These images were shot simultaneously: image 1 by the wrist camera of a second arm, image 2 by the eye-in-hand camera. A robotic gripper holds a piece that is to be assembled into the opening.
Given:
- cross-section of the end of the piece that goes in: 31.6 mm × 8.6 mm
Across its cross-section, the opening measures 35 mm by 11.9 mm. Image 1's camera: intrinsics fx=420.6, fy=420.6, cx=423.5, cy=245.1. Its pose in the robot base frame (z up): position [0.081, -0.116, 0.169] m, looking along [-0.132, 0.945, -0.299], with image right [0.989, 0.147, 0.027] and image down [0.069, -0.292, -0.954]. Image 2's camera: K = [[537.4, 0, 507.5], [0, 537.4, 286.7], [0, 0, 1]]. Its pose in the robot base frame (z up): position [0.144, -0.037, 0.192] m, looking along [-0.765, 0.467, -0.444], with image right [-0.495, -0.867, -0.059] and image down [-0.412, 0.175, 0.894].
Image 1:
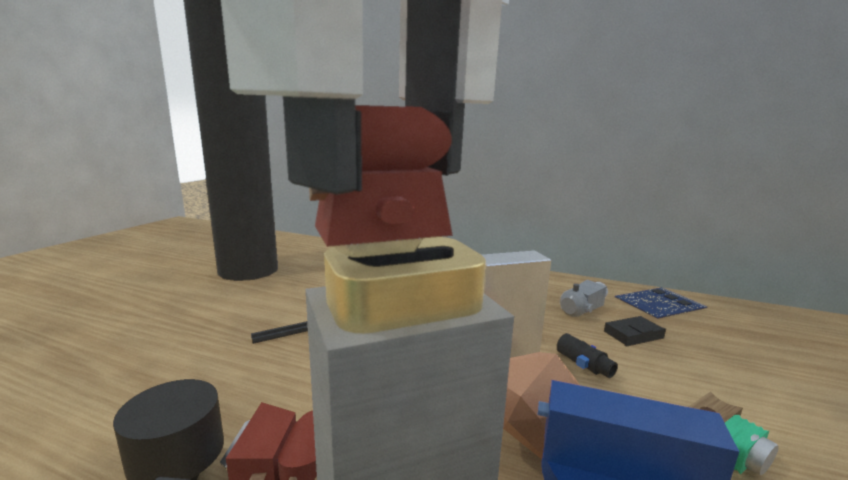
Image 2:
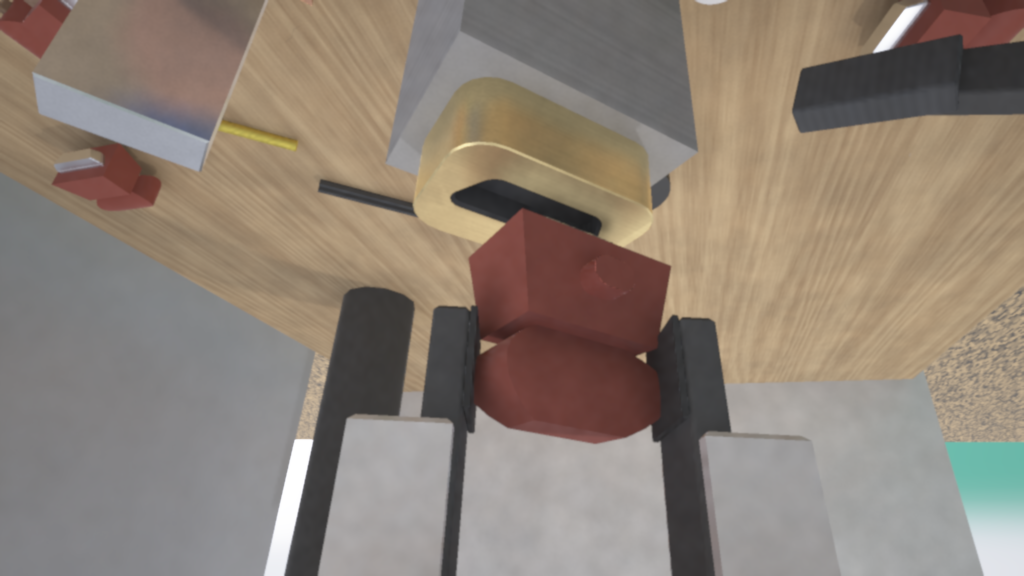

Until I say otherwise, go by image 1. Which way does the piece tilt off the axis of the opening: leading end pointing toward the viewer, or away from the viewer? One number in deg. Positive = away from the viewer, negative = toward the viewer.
0

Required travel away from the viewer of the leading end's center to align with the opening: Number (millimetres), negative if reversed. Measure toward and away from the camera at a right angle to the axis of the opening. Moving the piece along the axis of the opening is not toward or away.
+3

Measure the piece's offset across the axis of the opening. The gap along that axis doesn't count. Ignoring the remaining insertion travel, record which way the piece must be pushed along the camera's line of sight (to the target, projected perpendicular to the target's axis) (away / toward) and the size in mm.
Away, 3 mm

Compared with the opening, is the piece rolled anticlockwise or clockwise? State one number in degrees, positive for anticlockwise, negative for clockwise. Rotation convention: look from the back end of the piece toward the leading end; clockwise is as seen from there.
-1
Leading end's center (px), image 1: (382, 250)
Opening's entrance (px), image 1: (406, 256)
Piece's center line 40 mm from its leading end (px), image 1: (381, 116)
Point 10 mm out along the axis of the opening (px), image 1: (407, 226)
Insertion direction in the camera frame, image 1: [-0.03, 0.95, 0.30]
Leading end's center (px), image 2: (569, 236)
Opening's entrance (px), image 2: (535, 214)
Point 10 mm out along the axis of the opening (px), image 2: (533, 254)
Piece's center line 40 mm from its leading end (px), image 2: (567, 418)
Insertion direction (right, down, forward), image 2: [0.06, -0.89, 0.44]
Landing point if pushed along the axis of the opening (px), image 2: (569, 225)
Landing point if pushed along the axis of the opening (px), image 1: (382, 259)

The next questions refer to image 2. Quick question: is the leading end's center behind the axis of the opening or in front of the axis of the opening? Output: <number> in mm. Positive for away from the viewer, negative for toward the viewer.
+4

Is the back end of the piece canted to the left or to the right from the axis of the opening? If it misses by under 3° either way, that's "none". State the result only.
none

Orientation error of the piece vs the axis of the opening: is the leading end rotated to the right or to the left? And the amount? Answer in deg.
0°
